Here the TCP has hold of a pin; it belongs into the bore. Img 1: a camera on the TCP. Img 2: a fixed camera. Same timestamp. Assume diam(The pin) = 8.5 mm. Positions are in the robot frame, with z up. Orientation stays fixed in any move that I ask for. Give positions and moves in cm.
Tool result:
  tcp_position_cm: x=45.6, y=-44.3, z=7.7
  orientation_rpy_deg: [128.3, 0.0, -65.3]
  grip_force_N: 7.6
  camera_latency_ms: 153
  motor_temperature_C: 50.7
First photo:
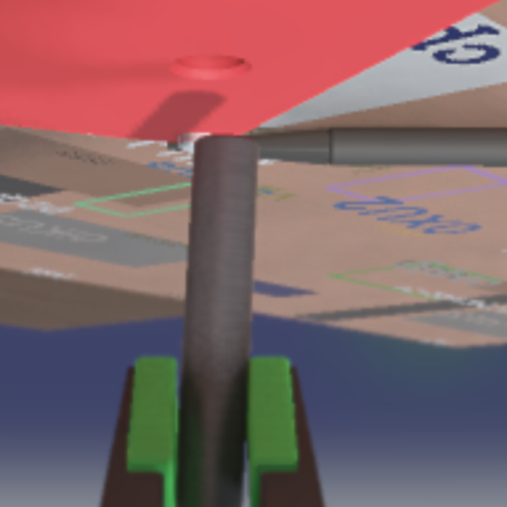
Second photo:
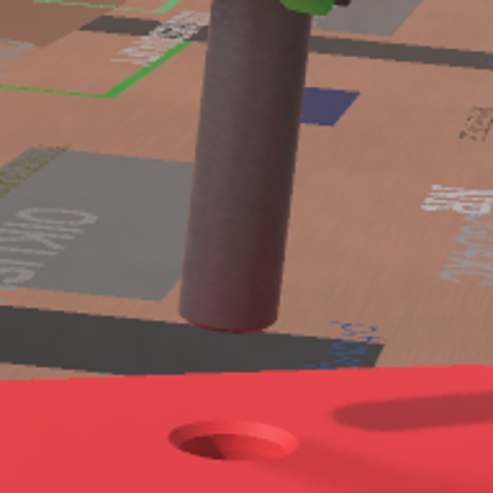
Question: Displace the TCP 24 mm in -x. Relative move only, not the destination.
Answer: x=-2.4, y=0.0, z=0.0
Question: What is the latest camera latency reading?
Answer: 153 ms
